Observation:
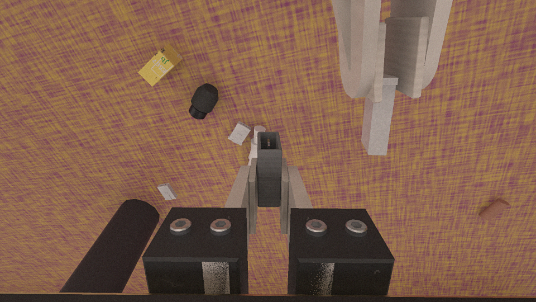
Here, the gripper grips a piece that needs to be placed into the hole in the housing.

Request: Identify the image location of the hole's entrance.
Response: (268, 140)

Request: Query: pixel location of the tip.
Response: (372, 148)

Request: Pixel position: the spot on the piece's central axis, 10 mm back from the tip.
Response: (376, 118)

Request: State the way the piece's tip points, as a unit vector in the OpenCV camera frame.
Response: [0.01, 0.95, 0.32]

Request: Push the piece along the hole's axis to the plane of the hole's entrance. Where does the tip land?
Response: (371, 152)

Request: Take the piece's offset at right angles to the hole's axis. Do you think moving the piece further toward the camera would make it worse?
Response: Yes

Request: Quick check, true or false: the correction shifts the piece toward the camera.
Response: False

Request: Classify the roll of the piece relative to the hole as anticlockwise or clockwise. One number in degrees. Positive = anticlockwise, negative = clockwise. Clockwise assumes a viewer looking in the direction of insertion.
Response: -12

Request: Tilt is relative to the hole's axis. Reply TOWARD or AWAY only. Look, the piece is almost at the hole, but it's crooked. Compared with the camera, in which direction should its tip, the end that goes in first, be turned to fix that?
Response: AWAY

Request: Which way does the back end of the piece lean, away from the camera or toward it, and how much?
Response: Away from the camera, 6 degrees.

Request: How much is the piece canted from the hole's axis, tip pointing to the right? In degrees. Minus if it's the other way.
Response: 2

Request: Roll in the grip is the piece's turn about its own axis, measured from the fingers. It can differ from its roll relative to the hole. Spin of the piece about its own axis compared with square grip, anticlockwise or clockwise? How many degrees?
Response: Clockwise, 11°

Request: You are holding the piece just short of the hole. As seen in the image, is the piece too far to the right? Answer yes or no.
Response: Yes

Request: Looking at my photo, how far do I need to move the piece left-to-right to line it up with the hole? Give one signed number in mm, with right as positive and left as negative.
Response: -36.1 mm
